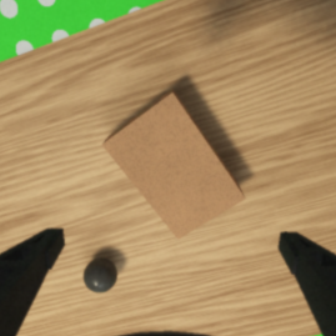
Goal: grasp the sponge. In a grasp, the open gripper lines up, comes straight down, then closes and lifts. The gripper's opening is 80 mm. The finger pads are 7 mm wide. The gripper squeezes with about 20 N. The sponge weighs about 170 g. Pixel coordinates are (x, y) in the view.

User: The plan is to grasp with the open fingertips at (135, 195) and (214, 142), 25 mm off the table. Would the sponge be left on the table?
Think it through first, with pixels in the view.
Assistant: Way in: clear.
The fingers overlap it by 5 mm from their tips.
Width at the pads: 68 mm
Once gripped, the pads press on it head-on.
Weight: about 170 g
Center of mass: (175, 166), 2 mm horizontally from the middle of where it's gripped
The pads can hold that.
Answer: No
